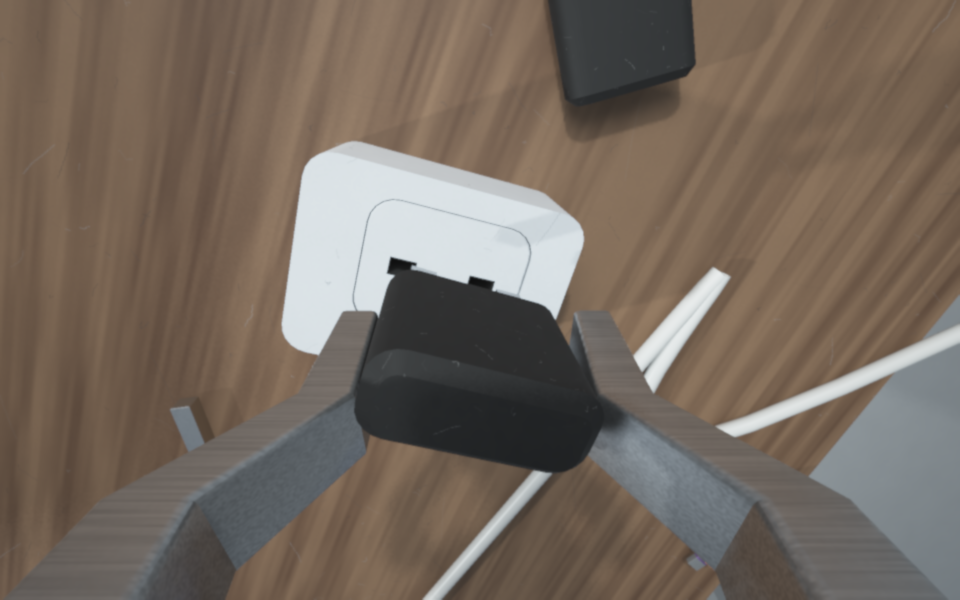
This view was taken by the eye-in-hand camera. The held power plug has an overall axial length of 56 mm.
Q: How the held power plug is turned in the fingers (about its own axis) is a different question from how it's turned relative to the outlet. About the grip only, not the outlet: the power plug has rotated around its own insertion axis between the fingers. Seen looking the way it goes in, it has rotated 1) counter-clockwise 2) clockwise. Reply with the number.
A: 2
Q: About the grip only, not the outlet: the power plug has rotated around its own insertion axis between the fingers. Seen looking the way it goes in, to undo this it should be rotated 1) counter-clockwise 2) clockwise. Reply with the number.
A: 1
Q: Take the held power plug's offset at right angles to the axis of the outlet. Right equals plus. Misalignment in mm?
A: 5.9 mm
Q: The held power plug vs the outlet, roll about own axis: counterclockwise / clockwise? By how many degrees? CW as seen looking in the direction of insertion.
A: clockwise, 2°
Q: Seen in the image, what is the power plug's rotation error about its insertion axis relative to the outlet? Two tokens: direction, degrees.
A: clockwise 2
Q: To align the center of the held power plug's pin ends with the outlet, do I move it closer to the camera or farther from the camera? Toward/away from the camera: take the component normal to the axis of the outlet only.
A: farther
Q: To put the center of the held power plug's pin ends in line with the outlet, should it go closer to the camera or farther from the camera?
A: farther
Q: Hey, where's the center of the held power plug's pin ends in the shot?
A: (464, 286)
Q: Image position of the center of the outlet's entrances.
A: (441, 277)
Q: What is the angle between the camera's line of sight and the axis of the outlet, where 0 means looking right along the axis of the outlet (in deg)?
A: 20°
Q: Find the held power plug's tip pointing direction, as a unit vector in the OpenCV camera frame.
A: [-0.07, -0.39, 0.92]
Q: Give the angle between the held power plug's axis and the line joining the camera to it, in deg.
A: 21°
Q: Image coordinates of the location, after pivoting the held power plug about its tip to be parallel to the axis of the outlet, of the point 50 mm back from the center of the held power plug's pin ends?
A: (480, 401)
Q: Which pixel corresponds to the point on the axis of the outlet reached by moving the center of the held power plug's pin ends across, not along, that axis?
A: (441, 291)
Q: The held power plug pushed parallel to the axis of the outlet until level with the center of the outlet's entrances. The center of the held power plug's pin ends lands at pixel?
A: (462, 273)
